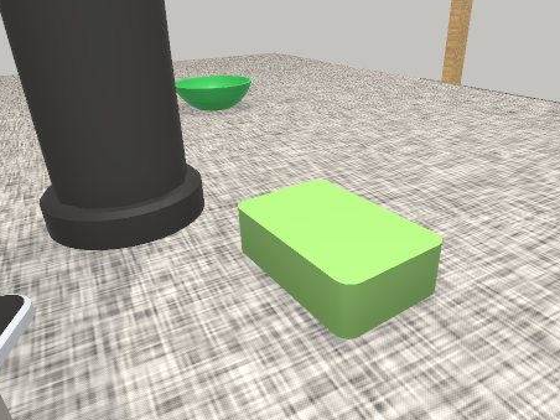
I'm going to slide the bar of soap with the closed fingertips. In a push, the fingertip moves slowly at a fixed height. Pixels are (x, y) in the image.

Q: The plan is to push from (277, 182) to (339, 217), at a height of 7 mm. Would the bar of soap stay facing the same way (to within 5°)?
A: No.
